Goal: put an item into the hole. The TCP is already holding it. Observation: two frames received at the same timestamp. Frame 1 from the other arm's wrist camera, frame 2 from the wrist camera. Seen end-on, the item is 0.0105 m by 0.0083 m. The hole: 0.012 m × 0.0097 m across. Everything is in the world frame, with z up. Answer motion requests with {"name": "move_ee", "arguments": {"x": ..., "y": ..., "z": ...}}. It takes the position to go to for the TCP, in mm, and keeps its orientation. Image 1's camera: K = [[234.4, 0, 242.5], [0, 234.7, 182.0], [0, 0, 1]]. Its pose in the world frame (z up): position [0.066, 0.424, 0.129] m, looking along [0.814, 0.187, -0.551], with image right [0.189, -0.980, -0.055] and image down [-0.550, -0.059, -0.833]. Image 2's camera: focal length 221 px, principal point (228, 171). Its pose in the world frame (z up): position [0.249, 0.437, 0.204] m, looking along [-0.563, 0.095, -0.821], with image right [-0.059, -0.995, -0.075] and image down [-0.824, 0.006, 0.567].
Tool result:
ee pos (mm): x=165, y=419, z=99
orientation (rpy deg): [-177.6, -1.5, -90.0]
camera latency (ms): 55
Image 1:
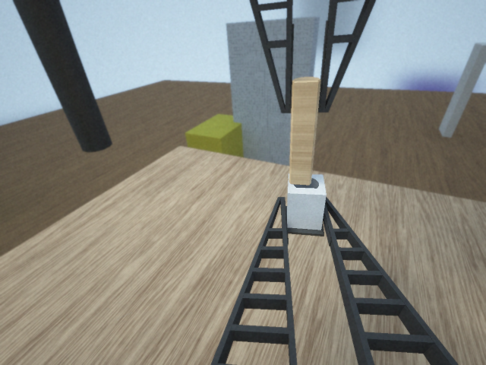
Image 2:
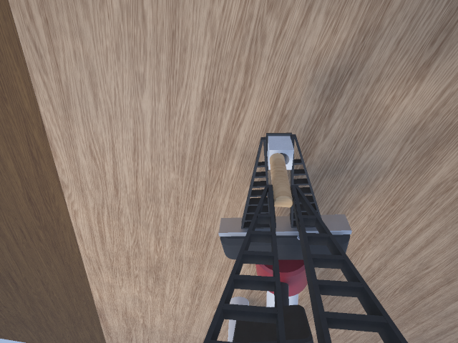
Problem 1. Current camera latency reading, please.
55 ms
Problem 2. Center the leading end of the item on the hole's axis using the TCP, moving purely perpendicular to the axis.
{"name": "move_ee", "arguments": {"x": 164, "y": 416, "z": 99}}
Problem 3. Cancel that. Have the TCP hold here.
{"name": "move_ee", "arguments": {"x": 165, "y": 419, "z": 99}}
